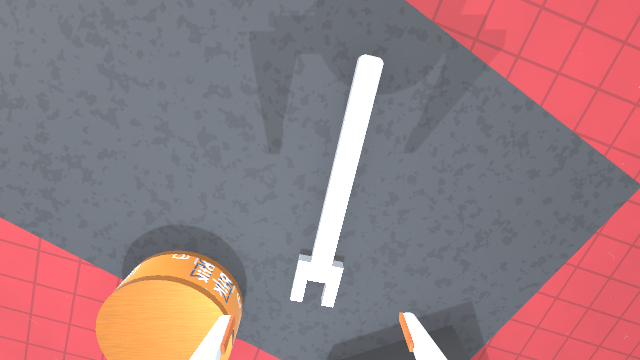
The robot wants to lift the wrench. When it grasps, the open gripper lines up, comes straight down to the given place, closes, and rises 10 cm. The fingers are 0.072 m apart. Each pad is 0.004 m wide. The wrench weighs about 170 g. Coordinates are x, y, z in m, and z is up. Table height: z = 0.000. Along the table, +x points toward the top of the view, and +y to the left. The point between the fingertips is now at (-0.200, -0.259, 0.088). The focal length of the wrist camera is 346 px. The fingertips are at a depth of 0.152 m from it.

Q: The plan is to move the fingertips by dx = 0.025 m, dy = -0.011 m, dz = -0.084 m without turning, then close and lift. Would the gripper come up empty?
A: No.

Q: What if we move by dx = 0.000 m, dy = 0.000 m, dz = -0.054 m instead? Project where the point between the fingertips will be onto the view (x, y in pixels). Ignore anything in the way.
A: (316, 254)

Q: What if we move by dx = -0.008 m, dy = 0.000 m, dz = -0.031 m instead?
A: (316, 289)
